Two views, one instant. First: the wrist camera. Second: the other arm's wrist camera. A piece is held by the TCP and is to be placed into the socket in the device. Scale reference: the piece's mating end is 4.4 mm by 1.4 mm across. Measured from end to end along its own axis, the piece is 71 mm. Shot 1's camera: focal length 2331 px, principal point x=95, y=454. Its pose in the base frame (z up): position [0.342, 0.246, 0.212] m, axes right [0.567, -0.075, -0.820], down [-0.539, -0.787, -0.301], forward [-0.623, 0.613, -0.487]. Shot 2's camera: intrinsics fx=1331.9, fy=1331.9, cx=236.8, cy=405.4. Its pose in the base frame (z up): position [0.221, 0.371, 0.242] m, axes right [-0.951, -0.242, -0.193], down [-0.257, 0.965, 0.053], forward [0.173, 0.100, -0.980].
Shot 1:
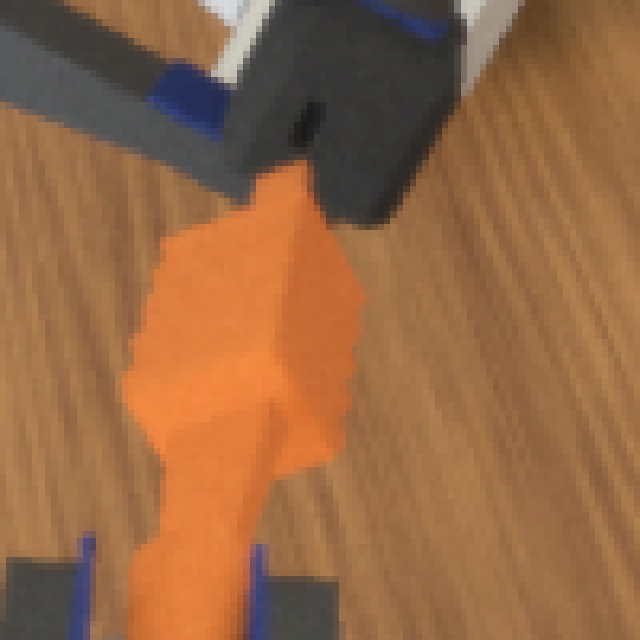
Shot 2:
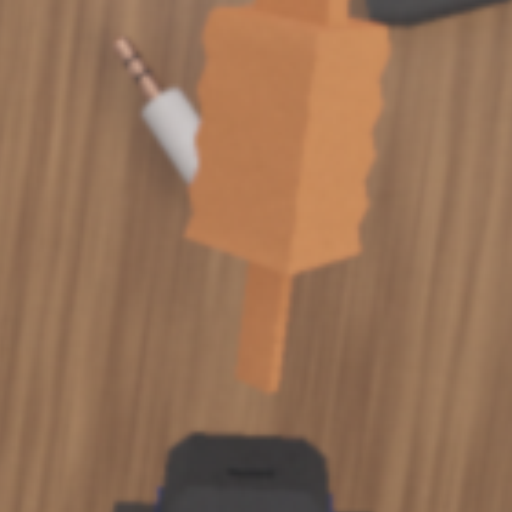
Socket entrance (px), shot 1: x=307, y=127
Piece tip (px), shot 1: x=284, y=175
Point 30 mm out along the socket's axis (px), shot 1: x=272, y=300
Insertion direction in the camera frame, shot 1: [0.16, -0.55, 0.82]
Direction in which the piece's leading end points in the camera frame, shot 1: [0.17, -0.60, 0.78]
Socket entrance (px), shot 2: x=252, y=471
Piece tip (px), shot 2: x=256, y=384
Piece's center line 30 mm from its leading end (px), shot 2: x=292, y=81
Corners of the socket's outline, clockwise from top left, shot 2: x=230, y=466, x=275, y=468, x=276, y=476, x=229, y=474
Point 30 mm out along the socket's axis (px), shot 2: x=268, y=189
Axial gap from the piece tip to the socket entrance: 10 mm
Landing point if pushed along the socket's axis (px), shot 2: x=251, y=476
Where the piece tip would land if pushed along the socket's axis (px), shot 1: x=296, y=120
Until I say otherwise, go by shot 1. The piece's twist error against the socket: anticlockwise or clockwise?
The twist error is clockwise.
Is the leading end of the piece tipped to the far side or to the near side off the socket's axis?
Near side
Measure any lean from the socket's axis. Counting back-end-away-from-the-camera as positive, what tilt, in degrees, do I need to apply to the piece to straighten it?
-3 degrees
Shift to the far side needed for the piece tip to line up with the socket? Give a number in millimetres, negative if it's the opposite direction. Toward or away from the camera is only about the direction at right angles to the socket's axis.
0
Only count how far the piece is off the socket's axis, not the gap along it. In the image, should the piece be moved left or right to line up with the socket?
Right
